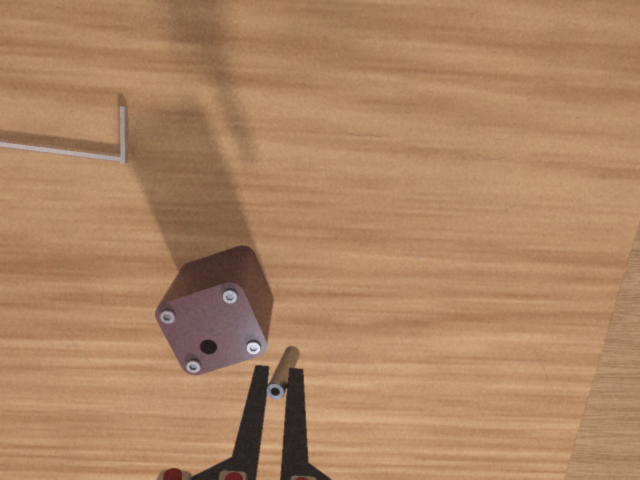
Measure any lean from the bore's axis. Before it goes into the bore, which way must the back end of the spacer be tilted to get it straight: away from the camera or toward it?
The back end must be tilted 4° away from the camera.
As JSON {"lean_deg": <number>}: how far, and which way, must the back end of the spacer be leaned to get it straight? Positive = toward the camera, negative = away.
{"lean_deg": -4}
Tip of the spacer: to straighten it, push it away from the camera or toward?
Toward
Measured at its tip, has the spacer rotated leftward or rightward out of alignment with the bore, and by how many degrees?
Rightward, 11°
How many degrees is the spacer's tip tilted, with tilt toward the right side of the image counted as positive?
11°
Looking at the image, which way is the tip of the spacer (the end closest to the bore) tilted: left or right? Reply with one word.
right
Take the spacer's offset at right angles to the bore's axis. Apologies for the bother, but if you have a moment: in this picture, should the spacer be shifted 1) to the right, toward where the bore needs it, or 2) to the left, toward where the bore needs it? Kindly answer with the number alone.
2
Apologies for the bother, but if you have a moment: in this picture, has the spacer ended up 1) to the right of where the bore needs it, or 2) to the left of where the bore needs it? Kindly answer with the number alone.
1
